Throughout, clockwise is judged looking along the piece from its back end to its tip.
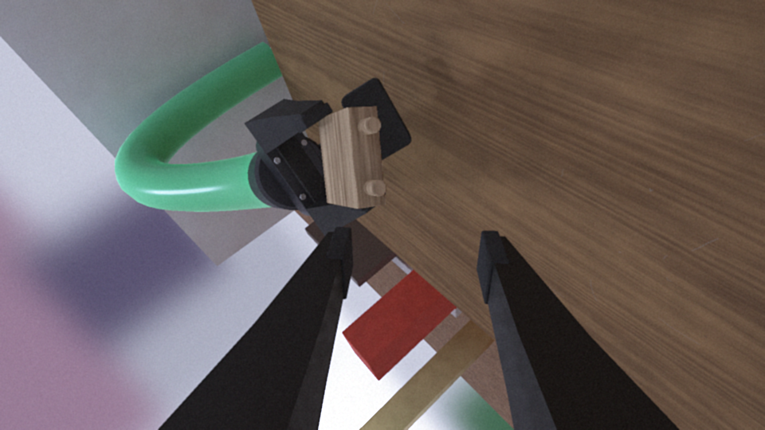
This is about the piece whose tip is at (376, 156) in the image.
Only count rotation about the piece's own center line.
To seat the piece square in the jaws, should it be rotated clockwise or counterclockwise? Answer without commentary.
Clockwise
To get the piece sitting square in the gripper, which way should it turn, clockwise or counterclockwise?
Clockwise
